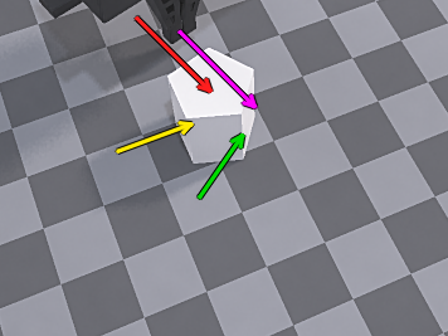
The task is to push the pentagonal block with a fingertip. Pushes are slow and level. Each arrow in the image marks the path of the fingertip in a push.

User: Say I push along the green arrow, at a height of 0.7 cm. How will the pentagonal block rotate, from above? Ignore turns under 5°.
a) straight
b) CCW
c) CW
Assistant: b
